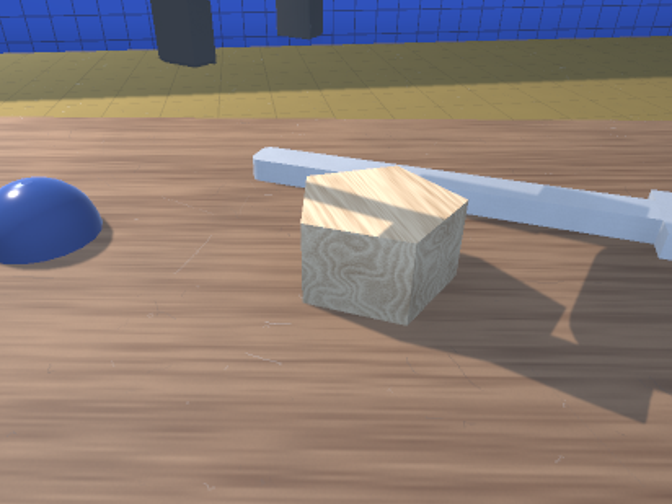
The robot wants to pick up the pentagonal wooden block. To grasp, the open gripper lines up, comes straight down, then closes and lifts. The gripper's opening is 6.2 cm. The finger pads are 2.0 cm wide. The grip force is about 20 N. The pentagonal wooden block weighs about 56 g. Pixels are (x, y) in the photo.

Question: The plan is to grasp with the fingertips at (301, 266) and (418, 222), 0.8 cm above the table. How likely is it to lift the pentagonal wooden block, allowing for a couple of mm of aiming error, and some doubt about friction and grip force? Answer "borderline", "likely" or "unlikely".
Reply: unlikely
